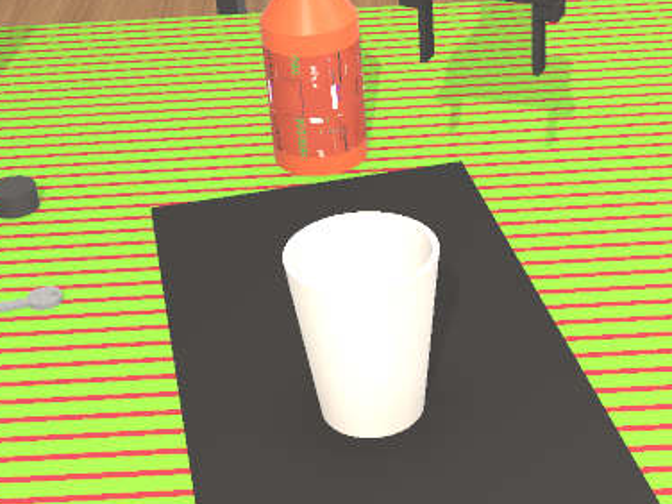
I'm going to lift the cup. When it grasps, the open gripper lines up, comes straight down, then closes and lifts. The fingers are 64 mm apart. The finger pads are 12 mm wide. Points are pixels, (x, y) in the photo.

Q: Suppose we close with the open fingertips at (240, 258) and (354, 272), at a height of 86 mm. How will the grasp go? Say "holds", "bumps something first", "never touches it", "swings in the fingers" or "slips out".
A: holds
